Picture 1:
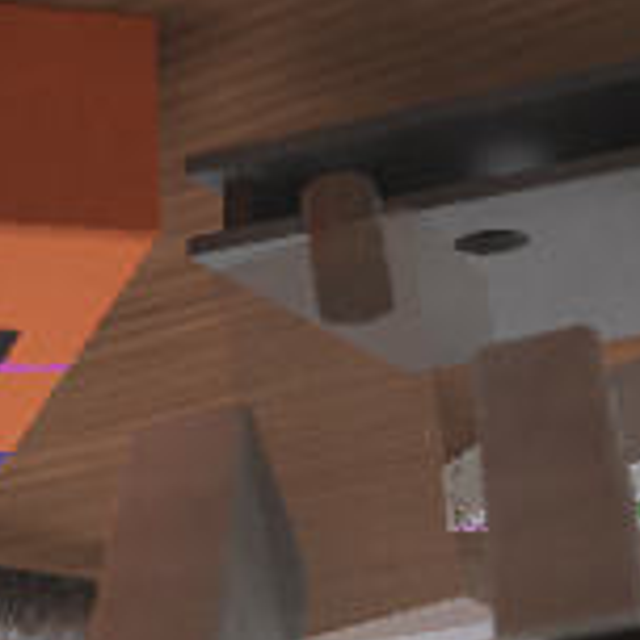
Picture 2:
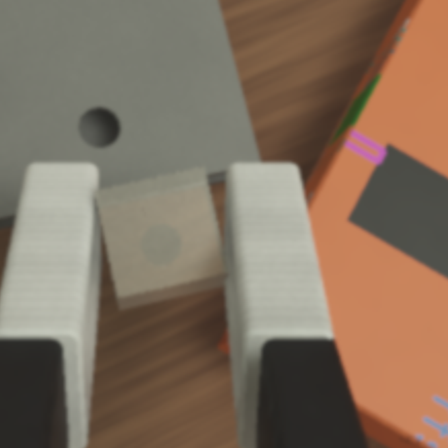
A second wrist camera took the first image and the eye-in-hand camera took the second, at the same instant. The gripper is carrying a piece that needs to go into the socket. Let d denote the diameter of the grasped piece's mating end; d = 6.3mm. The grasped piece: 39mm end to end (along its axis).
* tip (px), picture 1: [337, 190]
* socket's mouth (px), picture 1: [491, 242]
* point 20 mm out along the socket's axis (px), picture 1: [506, 451]
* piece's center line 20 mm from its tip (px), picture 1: [373, 409]
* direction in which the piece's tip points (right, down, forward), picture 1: [-0.15, -0.92, 0.35]
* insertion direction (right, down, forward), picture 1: [-0.05, -0.97, 0.22]
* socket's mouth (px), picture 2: [99, 127]
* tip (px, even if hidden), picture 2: [161, 248]
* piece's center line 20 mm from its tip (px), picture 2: [161, 240]
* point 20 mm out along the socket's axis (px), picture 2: [108, 89]
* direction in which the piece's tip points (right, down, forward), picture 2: [0.00, 0.10, 0.99]
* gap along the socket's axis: 0.8 mm
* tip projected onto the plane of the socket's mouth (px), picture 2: [160, 248]
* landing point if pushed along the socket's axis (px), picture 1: [337, 181]

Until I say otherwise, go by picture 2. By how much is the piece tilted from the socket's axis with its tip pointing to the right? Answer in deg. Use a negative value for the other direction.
7.1

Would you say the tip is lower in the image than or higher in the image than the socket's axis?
lower

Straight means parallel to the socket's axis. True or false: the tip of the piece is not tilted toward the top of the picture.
False

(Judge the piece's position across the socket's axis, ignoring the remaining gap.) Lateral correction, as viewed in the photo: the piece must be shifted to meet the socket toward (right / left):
Left

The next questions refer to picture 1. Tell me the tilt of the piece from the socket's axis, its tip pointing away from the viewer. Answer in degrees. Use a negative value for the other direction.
7.9

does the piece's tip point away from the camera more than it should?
yes
